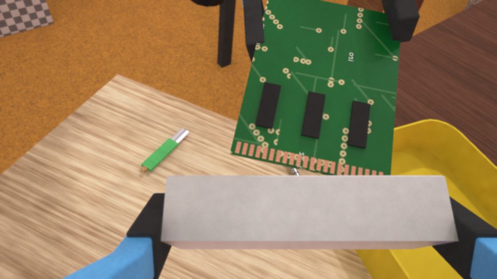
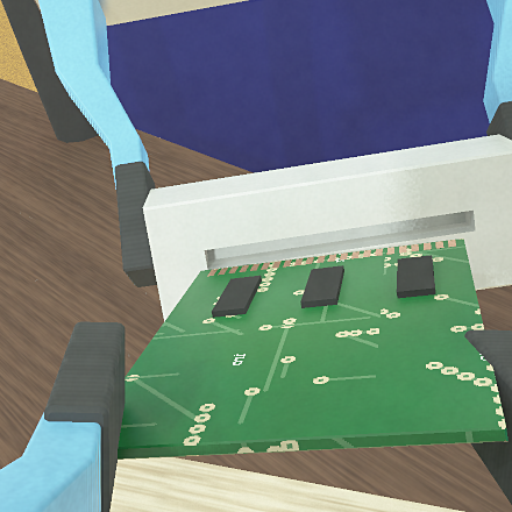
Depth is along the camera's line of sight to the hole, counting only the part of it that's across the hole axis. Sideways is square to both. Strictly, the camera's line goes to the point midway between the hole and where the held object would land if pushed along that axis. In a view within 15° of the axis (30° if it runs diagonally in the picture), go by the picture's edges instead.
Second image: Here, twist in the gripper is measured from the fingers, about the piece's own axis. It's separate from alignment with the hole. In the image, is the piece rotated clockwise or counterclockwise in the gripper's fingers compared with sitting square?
counterclockwise

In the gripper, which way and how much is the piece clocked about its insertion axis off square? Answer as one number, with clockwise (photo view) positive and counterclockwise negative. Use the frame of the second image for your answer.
-14°

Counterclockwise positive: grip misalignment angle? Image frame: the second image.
+14°

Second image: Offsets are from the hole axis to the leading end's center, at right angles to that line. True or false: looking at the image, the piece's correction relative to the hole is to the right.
True

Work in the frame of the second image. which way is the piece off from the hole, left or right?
left

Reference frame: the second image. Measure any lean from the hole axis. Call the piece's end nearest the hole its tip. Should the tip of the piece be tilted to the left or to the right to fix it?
The tip should be tilted to the left.

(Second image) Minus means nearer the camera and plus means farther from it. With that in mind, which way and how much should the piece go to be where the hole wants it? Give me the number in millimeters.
-0.8 mm

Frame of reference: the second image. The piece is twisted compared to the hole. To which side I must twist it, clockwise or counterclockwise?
Clockwise
